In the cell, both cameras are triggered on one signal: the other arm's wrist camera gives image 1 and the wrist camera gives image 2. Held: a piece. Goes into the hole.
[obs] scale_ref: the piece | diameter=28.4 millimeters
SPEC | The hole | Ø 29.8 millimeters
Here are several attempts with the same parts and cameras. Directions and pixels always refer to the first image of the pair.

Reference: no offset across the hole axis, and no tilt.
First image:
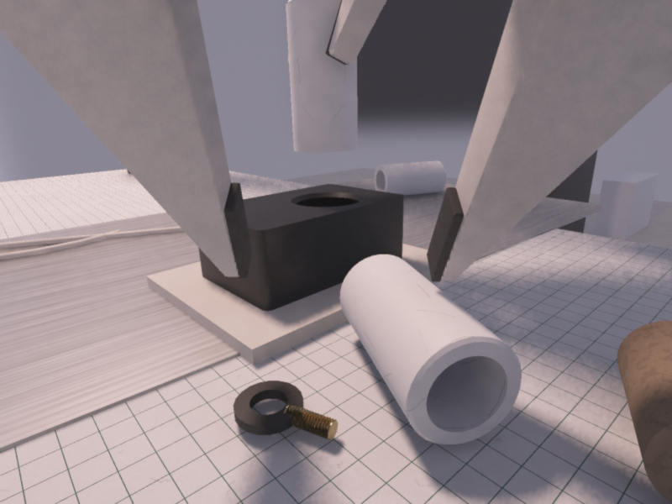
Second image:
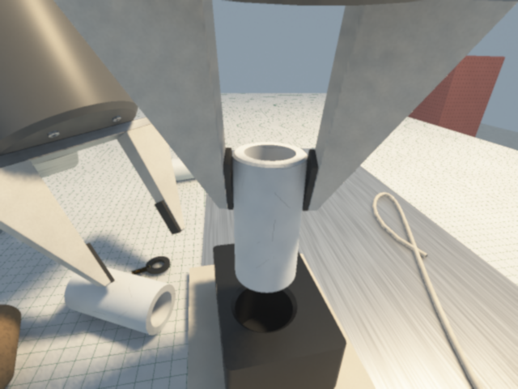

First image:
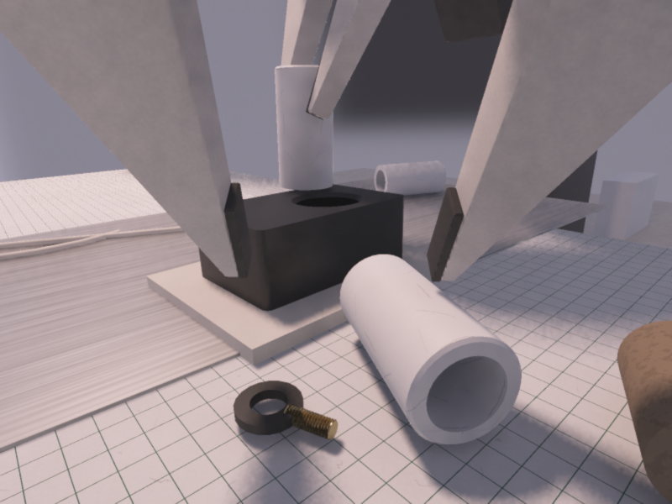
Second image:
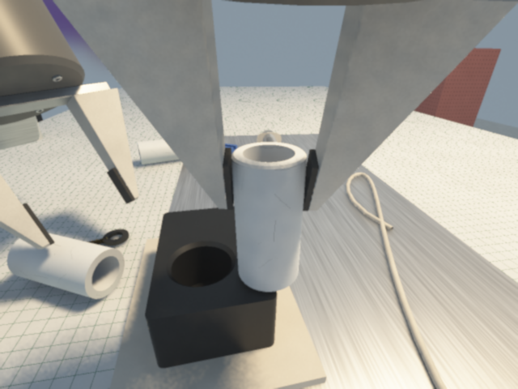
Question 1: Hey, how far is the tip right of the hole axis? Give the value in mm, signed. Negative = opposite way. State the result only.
-10
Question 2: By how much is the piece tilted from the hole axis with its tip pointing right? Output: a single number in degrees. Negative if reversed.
-2
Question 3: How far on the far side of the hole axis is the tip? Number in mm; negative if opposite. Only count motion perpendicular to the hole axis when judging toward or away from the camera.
32
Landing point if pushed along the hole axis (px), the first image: (306, 187)
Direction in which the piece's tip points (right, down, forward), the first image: [0.00, 0.94, 0.34]

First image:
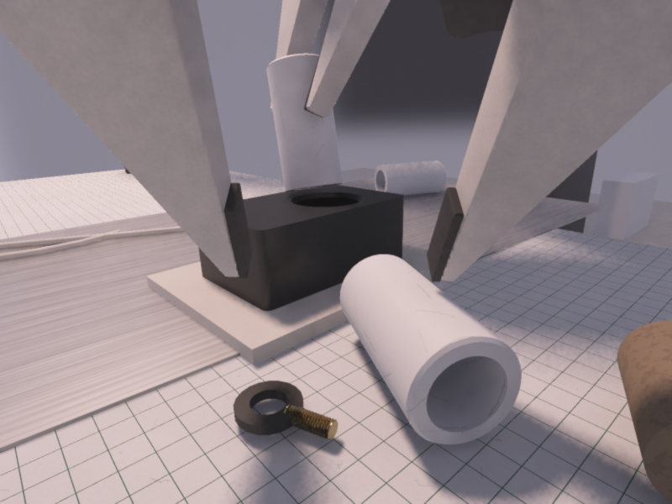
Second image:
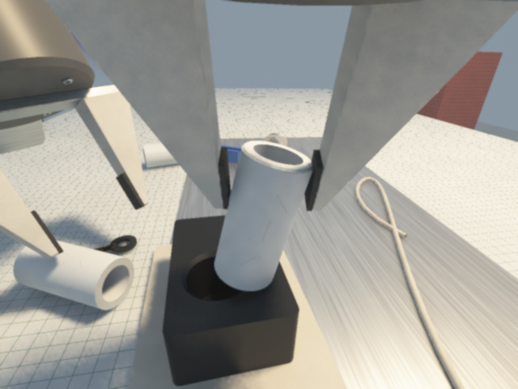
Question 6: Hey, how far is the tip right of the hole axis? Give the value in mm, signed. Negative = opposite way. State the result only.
-6
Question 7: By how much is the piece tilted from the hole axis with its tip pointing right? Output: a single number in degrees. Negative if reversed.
6
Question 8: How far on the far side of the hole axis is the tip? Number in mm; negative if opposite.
11
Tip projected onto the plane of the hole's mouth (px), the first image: (314, 194)
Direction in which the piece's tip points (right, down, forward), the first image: [0.14, 0.98, 0.13]

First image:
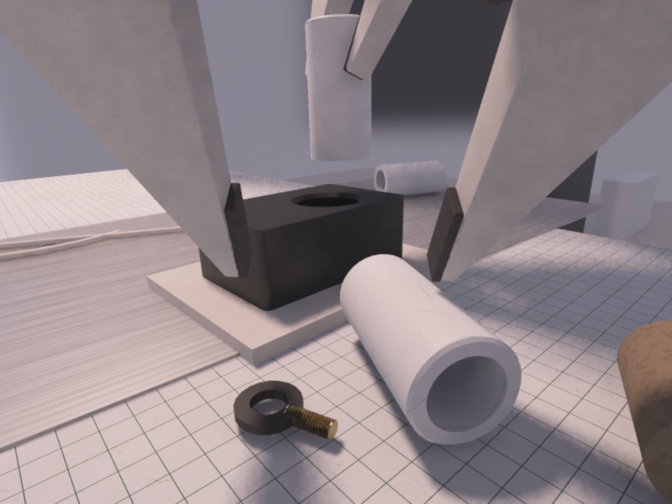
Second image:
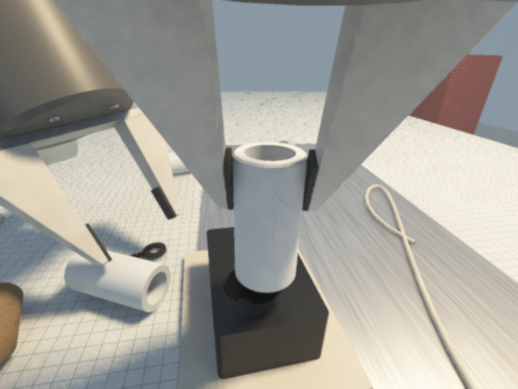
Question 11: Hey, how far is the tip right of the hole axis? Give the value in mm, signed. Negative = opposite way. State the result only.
7
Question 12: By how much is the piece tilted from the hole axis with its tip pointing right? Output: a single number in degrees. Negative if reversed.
0
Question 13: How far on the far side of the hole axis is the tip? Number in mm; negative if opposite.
11
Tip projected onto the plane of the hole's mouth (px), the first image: (341, 194)
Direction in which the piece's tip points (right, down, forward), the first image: [0.03, 0.94, 0.33]

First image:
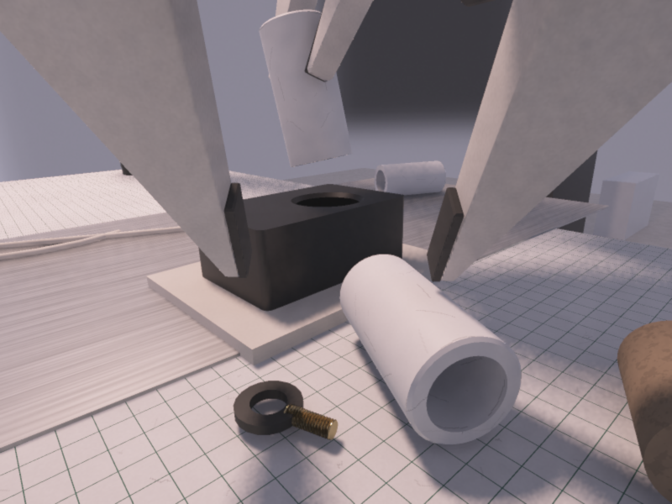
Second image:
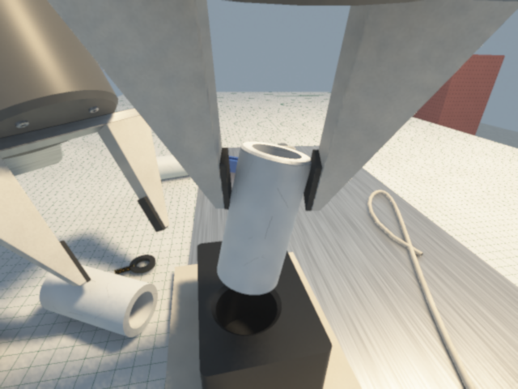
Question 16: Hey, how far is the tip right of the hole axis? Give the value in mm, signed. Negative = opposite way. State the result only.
-2
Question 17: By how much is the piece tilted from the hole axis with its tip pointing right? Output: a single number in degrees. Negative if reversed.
10
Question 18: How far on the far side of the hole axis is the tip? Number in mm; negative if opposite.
-1
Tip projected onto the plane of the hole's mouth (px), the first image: (322, 199)
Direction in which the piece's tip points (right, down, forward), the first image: [0.21, 0.95, 0.21]
